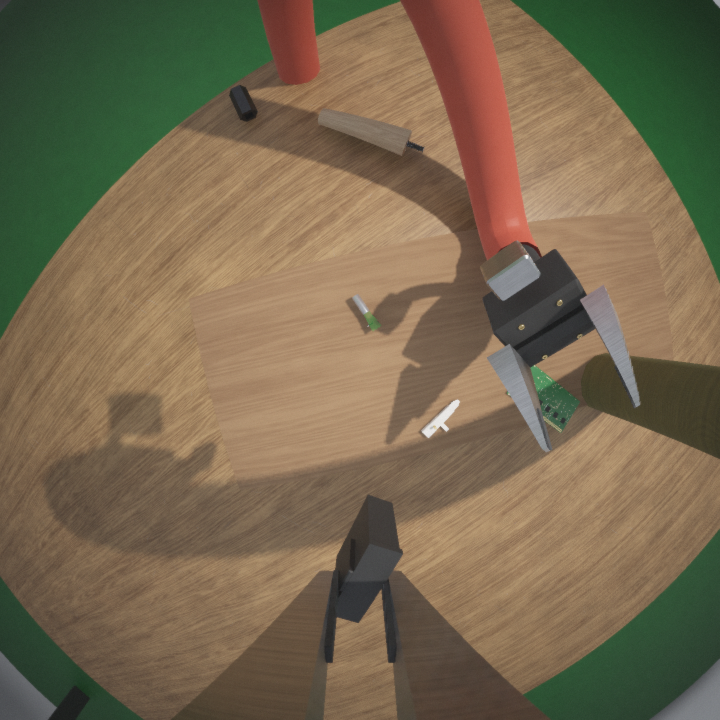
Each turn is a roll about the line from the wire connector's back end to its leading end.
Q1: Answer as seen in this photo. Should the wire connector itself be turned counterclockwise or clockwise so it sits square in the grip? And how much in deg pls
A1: Counterclockwise, 22.7°
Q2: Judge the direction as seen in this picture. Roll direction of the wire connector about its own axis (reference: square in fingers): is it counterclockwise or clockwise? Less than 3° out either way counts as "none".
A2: Clockwise
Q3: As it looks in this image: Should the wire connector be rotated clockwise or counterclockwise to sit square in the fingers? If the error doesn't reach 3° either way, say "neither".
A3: Counterclockwise
